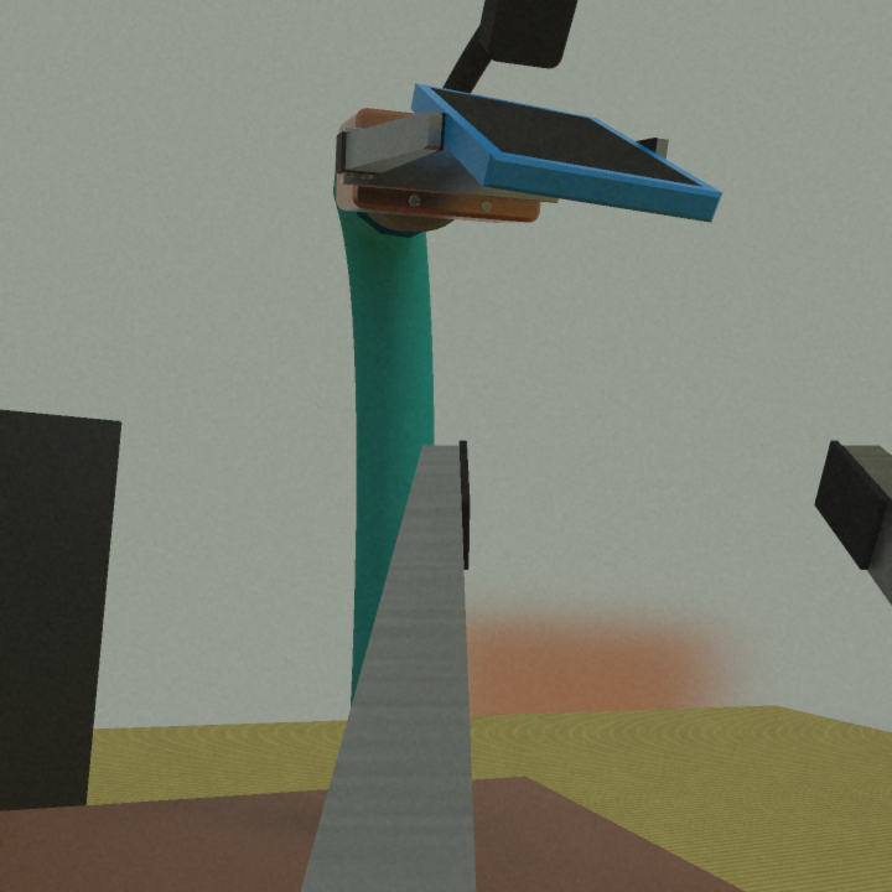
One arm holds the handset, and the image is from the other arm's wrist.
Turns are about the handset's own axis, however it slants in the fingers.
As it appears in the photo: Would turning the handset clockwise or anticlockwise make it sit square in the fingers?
anticlockwise

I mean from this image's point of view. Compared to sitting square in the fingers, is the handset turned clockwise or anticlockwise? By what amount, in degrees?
clockwise, 3°

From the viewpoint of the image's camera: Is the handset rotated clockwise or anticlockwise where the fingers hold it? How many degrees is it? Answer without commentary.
clockwise, 3°
